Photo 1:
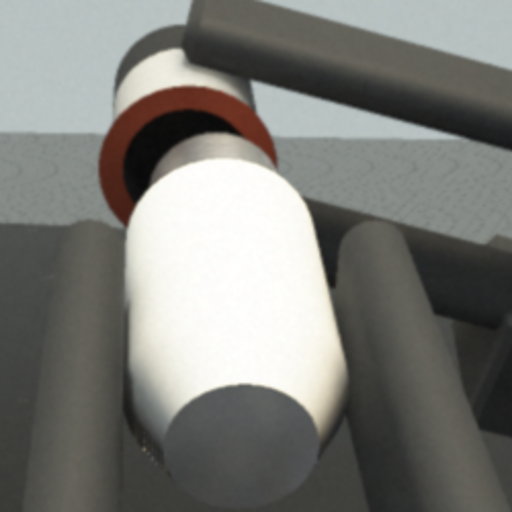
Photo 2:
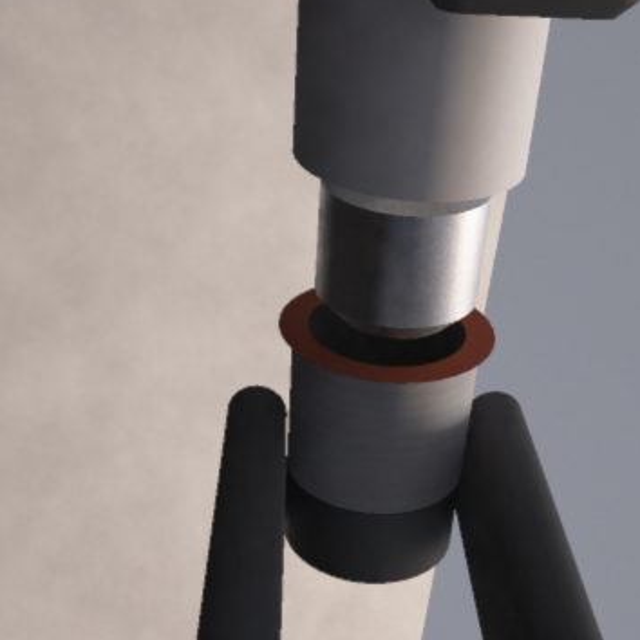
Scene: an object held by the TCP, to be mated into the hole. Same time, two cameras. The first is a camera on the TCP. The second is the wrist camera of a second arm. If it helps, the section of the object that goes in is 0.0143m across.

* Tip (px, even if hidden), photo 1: [214, 186]
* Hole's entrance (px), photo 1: [188, 170]
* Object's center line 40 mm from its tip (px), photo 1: [235, 392]
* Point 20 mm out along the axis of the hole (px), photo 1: [193, 255]
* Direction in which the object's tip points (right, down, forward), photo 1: [-0.04, -0.53, 0.85]
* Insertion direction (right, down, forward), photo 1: [-0.04, -0.53, 0.85]
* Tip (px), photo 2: [393, 311]
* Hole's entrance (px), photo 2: [387, 327]
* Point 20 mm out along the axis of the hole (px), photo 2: [408, 109]
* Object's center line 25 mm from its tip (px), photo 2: [423, 13]
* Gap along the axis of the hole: 3.1 mm
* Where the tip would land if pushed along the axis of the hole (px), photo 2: [390, 342]
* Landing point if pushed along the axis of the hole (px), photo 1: [212, 174]
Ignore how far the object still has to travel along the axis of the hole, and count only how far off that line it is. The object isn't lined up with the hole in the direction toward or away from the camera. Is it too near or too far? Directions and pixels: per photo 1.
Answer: Too far
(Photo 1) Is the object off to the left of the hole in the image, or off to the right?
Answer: It's off to the right.
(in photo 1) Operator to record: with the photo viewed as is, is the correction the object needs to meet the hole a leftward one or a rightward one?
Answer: Leftward
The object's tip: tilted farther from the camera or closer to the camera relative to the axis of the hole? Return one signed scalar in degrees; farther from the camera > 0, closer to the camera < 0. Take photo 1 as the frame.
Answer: 0.0
